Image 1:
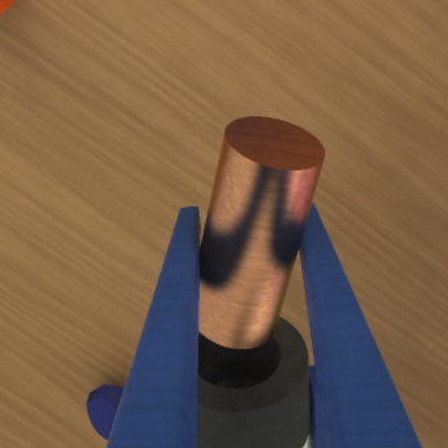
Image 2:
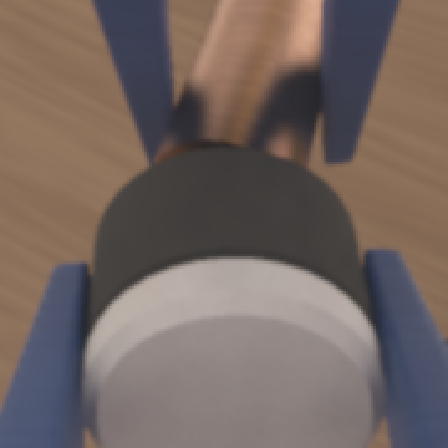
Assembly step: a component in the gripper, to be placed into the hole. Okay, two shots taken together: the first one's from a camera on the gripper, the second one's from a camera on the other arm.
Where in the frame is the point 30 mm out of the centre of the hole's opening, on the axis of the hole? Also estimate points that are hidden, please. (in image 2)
x=217, y=106

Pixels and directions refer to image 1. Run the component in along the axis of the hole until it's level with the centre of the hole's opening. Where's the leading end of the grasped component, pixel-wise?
x=235, y=353

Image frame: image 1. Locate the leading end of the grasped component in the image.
x=232, y=312

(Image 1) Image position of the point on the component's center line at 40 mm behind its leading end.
x=273, y=146

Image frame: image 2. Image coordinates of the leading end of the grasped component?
x=222, y=197

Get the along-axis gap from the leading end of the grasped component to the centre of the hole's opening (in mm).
10.2 mm

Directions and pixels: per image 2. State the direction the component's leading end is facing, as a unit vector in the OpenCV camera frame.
[-0.26, 0.57, -0.78]

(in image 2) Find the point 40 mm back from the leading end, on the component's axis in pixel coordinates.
x=278, y=11

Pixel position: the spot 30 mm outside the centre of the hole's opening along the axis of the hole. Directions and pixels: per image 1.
x=226, y=228

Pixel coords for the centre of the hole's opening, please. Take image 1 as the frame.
x=235, y=353

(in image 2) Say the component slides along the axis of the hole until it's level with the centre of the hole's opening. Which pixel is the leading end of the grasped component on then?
x=225, y=253

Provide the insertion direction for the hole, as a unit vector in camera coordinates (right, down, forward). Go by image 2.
[-0.02, 0.49, -0.87]

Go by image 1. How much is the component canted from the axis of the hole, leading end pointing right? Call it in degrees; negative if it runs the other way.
-14.0

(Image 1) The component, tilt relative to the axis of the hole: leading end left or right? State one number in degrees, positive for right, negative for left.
-14.0

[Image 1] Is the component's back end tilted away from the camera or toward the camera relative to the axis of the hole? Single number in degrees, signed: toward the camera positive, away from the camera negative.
5.7

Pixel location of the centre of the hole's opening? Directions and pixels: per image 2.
x=225, y=253
